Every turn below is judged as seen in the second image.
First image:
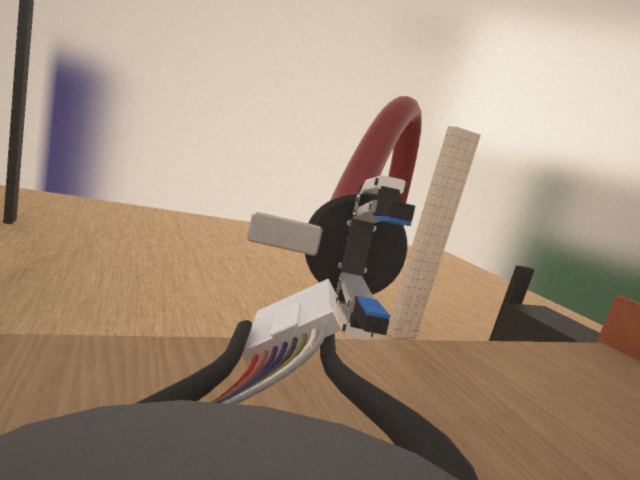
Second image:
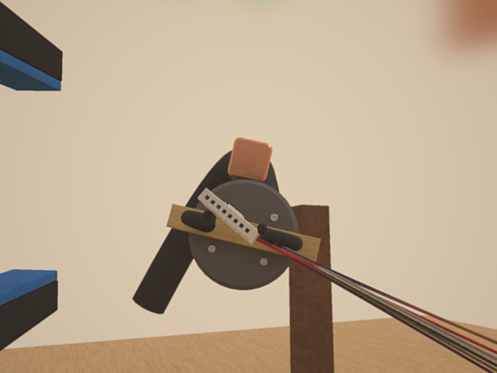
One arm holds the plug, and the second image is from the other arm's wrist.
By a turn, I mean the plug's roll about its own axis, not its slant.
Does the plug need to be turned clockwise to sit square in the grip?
No
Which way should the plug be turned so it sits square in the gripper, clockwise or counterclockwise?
Counterclockwise
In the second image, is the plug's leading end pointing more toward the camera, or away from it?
Toward
